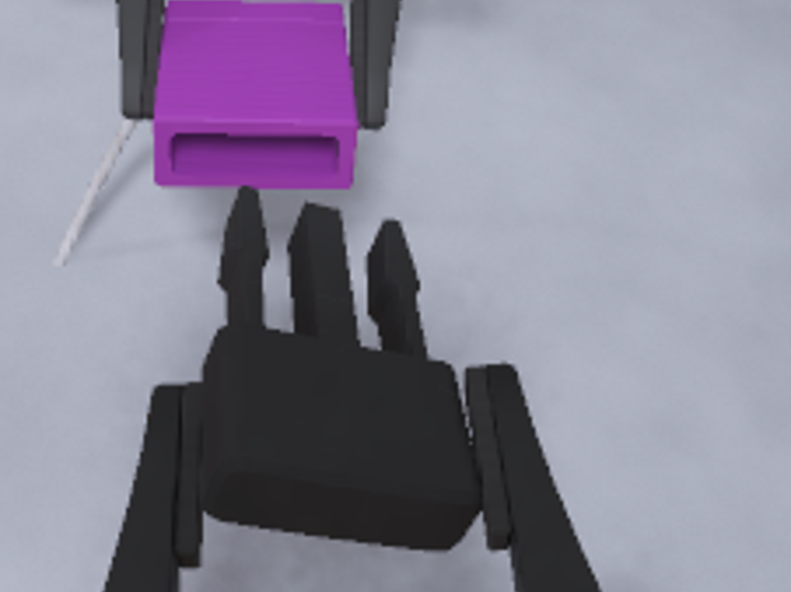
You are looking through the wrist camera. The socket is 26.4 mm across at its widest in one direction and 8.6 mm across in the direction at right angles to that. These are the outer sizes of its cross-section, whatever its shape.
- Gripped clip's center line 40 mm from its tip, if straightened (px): (329, 461)
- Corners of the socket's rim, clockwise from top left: (170, 132), (340, 136), (336, 178), (170, 175)
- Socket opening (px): (254, 156)

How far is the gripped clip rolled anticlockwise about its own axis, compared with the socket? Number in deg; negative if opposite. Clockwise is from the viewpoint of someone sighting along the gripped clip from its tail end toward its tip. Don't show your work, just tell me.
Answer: -16
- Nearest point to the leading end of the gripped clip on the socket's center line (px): (256, 266)
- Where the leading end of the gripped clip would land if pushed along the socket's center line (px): (305, 116)

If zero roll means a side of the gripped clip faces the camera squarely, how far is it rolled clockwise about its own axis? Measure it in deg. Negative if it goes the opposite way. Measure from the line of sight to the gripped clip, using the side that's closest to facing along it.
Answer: 24
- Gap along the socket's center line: 25 mm

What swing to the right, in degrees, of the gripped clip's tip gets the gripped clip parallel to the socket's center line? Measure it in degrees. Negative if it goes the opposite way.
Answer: 1

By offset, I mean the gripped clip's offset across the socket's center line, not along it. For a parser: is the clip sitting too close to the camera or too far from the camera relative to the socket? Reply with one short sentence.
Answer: It is too close to the camera.

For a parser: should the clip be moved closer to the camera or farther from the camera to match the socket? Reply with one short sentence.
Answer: It should be moved farther from the camera.

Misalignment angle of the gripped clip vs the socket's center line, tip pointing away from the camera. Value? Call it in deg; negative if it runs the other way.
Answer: 4

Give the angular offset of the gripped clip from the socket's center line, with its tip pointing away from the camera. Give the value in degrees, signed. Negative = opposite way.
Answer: 4

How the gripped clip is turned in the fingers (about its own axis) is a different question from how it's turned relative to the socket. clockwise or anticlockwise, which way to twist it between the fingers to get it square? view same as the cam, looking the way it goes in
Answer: anticlockwise

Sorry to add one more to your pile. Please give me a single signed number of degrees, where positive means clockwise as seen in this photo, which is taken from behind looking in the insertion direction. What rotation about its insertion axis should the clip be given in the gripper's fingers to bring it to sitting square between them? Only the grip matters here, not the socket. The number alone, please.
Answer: -22

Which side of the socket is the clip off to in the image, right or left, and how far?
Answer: Right, 8 mm
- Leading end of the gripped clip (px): (313, 225)
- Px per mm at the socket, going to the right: 6.4
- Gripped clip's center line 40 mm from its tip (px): (338, 445)
